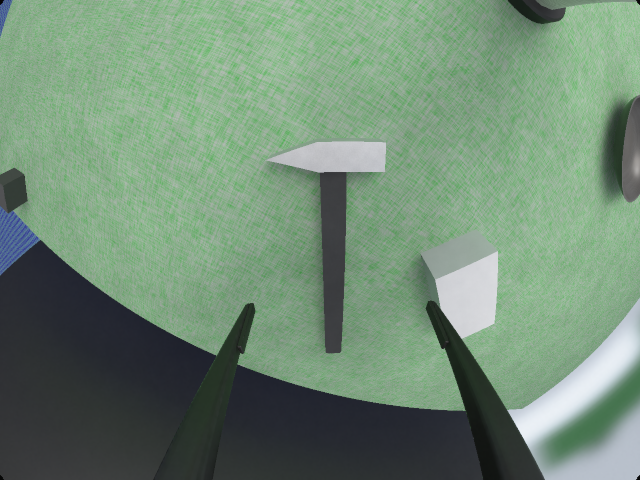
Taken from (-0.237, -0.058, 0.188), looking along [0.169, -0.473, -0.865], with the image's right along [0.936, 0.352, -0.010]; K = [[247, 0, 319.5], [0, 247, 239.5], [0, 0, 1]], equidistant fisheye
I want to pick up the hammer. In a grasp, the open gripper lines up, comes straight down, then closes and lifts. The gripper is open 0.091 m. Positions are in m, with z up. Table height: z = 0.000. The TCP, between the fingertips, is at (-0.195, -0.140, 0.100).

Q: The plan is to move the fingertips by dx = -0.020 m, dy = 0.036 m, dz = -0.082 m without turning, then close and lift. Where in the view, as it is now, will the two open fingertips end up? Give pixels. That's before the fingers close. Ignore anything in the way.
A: (265, 182) and (390, 182)

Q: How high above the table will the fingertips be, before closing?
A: 0.018 m

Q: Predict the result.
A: The fingers miss it, and close on air.

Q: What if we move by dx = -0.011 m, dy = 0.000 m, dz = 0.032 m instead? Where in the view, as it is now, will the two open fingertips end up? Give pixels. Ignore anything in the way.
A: (215, 350) and (428, 350)

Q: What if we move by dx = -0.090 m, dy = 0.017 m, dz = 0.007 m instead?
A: (102, 233) and (264, 230)
